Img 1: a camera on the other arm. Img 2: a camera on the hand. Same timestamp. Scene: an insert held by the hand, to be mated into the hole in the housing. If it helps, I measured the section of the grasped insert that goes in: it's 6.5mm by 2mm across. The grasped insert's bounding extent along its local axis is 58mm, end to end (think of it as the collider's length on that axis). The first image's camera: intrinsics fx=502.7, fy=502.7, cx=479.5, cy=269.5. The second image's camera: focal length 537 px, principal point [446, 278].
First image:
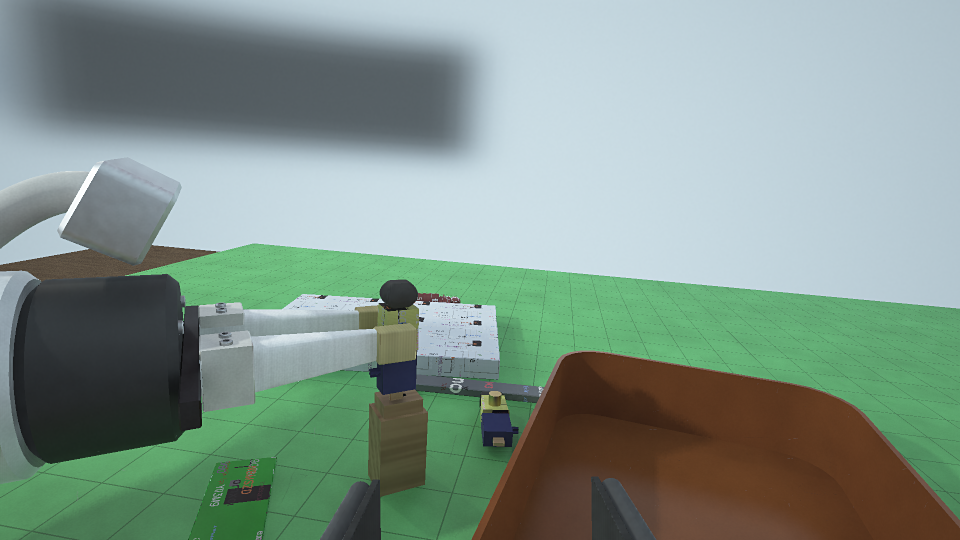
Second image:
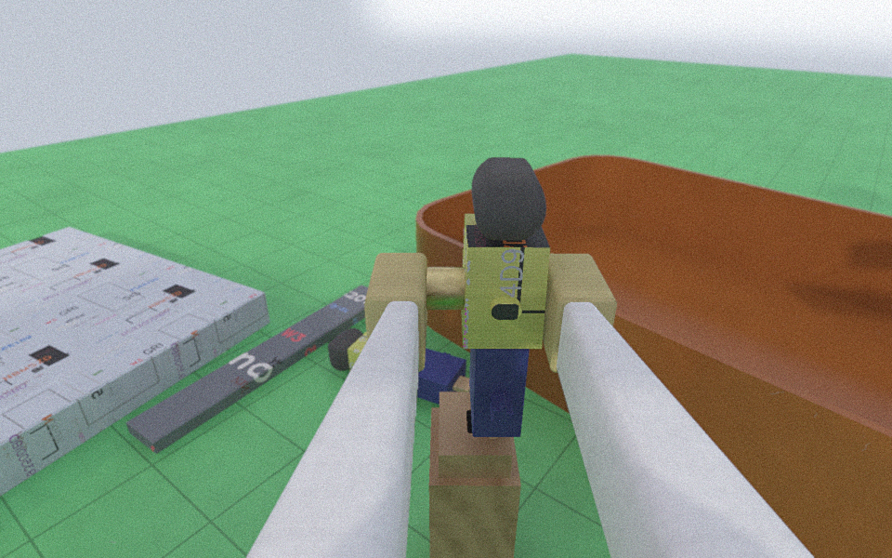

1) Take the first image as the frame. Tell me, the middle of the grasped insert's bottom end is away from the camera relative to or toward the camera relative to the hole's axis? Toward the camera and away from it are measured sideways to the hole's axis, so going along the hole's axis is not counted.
Toward

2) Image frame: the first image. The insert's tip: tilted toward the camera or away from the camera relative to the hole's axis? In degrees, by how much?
0.0°

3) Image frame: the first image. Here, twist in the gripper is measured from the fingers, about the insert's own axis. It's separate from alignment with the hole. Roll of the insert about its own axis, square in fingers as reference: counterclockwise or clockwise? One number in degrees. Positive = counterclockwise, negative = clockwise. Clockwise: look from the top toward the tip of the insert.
0.0

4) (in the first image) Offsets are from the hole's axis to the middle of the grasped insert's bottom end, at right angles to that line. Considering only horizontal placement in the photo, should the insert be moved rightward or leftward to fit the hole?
It should be moved rightward.

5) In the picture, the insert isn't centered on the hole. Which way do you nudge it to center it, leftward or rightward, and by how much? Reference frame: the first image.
Rightward, 1 mm

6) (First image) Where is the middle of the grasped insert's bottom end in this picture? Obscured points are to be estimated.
[395, 398]

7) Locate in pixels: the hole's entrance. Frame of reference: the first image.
[398, 395]

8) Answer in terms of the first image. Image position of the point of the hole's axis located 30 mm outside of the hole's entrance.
[400, 337]

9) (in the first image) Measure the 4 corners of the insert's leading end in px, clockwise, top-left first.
[388, 399], [401, 396], [403, 398], [390, 400]

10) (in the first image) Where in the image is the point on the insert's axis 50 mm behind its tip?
[398, 298]

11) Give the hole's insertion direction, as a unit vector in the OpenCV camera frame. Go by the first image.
[-0.06, 0.98, 0.21]

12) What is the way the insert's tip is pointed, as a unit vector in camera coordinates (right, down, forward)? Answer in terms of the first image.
[-0.06, 0.98, 0.21]

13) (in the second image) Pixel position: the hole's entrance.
[473, 421]

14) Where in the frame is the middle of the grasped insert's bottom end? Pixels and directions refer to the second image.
[492, 428]

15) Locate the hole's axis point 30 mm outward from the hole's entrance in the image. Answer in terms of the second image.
[478, 304]

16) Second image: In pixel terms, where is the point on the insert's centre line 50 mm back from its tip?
[505, 209]

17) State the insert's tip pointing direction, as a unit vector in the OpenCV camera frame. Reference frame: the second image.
[-0.01, 0.88, 0.47]

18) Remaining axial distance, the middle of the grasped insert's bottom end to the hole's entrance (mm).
1 mm

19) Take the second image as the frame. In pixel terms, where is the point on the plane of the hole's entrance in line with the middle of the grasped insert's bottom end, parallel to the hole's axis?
[492, 430]

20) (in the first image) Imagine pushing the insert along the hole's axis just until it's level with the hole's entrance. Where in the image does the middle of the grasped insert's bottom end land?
[395, 400]

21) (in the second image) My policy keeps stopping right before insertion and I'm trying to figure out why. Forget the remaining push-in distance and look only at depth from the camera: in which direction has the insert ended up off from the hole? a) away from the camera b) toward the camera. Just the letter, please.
b

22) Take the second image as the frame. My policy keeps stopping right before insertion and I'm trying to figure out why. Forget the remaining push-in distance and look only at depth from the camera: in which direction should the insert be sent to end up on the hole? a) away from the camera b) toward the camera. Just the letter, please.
a

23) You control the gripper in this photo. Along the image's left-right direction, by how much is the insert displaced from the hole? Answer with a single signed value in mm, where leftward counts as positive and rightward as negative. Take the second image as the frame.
-4 mm

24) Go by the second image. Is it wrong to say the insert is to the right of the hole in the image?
No
